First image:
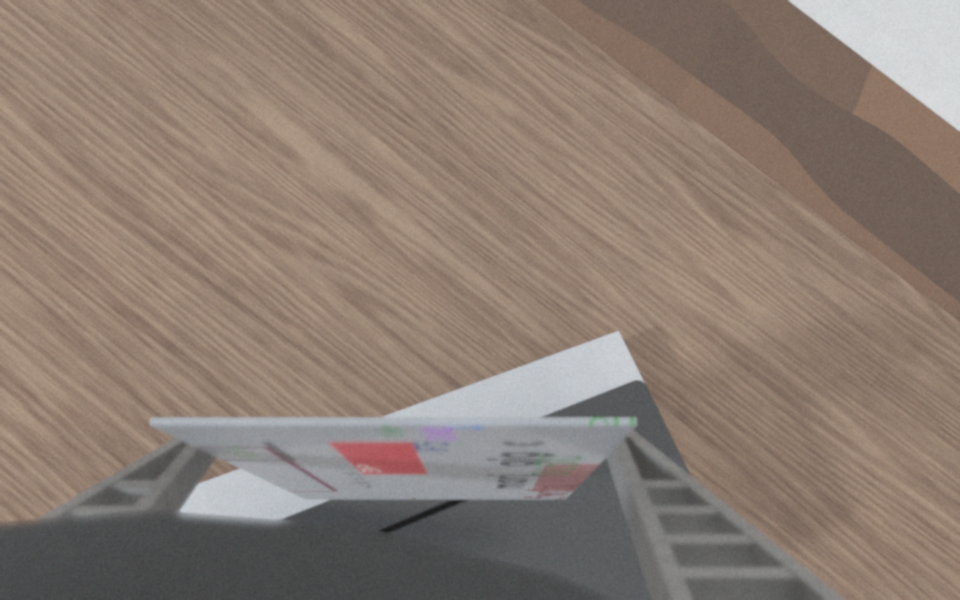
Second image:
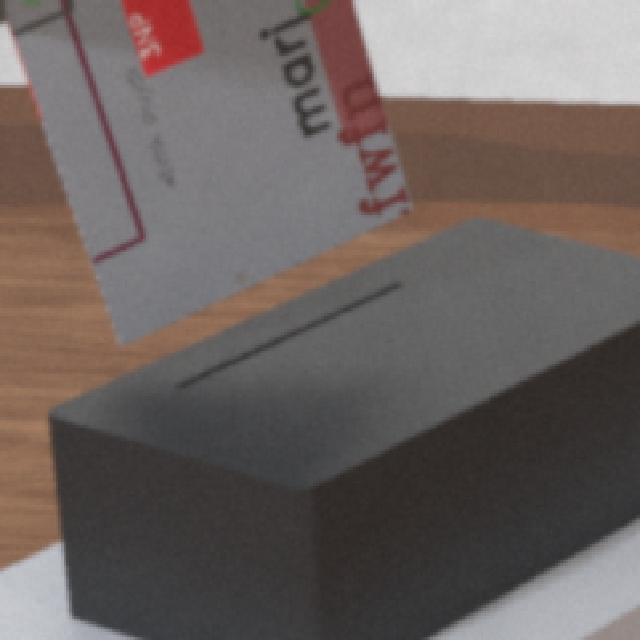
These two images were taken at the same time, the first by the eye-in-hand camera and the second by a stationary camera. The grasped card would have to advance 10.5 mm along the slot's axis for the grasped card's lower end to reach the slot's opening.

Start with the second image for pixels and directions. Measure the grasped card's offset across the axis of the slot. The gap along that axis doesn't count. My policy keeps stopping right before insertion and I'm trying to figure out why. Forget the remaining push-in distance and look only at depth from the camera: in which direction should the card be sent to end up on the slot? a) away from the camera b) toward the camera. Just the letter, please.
a

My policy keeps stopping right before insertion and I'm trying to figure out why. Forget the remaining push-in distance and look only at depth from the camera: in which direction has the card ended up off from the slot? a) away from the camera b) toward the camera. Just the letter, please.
b

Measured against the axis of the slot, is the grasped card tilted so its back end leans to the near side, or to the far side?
near side

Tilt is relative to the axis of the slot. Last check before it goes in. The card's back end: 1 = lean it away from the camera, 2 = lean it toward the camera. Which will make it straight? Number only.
1

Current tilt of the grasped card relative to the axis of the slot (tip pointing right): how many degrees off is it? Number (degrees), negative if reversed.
11

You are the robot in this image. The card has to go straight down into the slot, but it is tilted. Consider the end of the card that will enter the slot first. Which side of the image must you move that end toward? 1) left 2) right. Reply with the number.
1

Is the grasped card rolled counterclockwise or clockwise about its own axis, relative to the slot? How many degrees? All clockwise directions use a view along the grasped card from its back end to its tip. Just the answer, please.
clockwise, 24°

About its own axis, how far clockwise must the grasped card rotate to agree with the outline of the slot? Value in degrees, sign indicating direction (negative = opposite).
-24

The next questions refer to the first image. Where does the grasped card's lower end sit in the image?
(435, 497)

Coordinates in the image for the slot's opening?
(439, 507)

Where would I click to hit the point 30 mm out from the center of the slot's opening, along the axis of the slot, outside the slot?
(471, 480)

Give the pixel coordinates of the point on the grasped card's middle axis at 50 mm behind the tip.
(417, 464)

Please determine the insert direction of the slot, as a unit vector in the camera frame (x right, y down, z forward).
[-0.24, 0.38, 0.89]

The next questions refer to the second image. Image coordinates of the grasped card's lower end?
(268, 277)

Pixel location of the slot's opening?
(291, 333)

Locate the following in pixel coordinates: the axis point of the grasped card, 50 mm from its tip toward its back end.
(184, 10)

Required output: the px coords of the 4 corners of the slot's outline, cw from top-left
(178, 383), (392, 285), (398, 286), (184, 385)

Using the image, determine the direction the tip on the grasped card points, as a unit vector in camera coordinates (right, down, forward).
[0.13, 0.77, 0.63]

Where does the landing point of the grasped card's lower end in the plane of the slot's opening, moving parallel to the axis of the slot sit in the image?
(273, 337)

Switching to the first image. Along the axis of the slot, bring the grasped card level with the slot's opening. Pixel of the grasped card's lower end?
(425, 505)
